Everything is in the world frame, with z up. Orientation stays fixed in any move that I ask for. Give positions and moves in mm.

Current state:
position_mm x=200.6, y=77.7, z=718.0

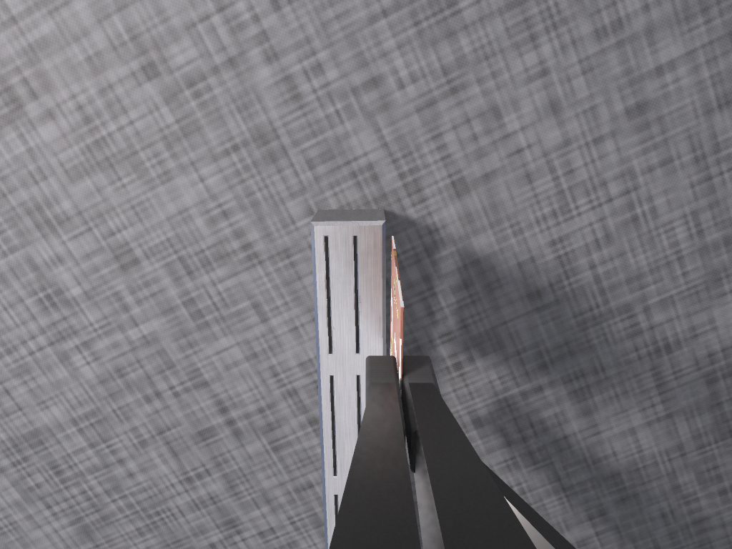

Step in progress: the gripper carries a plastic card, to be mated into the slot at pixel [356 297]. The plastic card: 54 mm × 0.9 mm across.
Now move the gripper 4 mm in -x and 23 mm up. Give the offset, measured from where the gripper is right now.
x=-4.0, y=0.0, z=23.0
